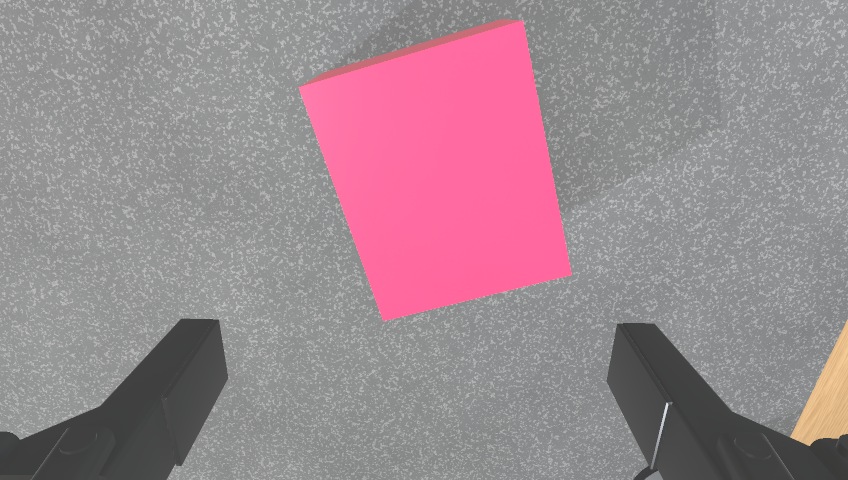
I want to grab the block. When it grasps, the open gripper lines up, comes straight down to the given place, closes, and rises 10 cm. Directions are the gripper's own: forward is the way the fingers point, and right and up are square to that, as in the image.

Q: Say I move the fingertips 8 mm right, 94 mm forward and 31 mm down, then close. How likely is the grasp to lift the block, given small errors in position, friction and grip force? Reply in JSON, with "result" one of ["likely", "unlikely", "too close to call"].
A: {"result": "unlikely"}
